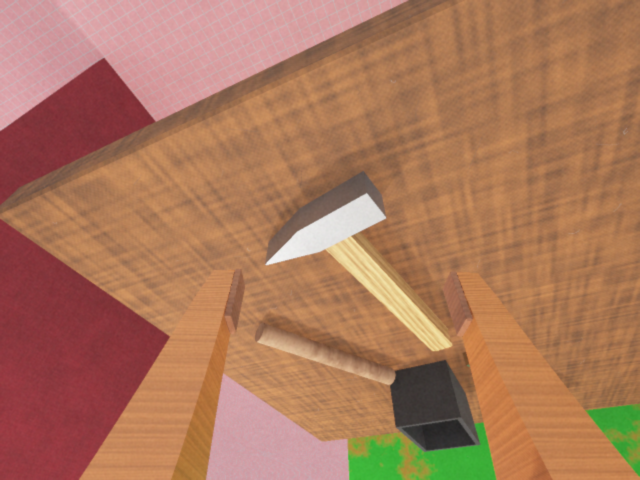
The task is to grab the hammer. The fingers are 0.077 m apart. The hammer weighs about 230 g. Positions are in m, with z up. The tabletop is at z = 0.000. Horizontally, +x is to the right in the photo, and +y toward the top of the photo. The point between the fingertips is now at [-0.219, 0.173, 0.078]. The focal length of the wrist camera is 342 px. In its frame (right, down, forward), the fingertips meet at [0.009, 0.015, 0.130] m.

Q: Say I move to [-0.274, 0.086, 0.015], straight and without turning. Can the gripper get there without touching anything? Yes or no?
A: Yes
